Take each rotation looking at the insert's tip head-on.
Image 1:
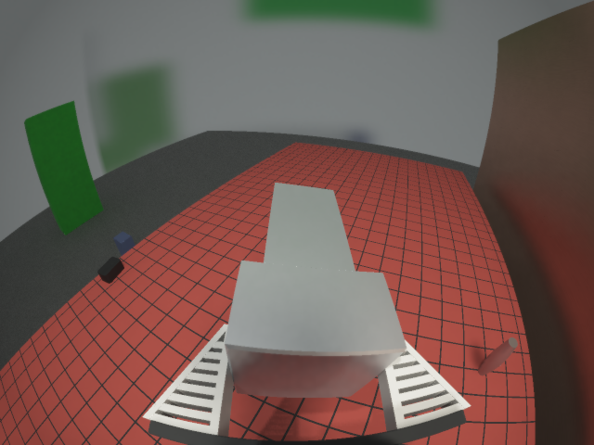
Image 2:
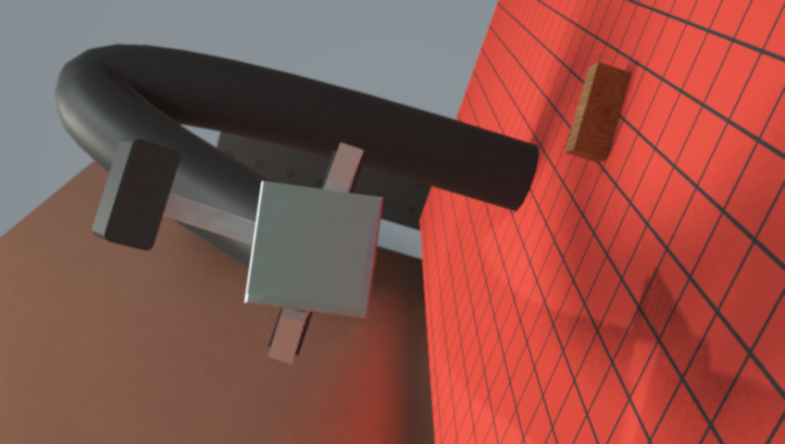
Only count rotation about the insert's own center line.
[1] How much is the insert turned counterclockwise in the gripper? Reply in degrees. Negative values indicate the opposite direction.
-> +11
